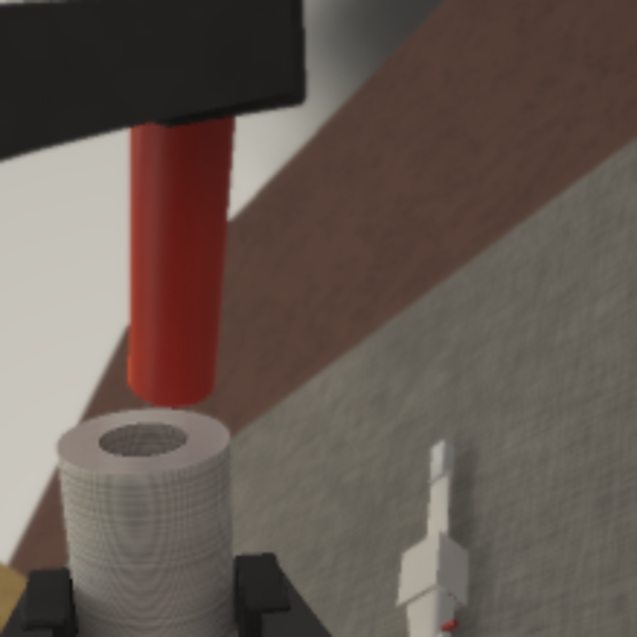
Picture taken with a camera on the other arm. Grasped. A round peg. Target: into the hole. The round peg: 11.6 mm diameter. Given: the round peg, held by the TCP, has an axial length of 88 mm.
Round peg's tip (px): (172, 386)
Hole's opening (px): (143, 439)
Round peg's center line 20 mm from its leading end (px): (177, 244)
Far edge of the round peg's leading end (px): (171, 366)
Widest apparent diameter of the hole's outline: 90 px
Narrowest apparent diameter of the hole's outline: 33 px
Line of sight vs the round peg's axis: 56 deg
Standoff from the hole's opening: 6.8 mm
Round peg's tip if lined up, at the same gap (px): (139, 391)
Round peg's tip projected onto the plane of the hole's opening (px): (174, 434)
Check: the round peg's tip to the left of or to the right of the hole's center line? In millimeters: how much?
Right, 4.3 mm
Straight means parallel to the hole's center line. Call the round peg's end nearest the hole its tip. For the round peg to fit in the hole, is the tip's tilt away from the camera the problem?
Yes
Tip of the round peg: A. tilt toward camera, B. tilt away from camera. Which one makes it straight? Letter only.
A
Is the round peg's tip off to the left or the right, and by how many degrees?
The left, 5°
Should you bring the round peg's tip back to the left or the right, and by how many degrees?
The right, 5°
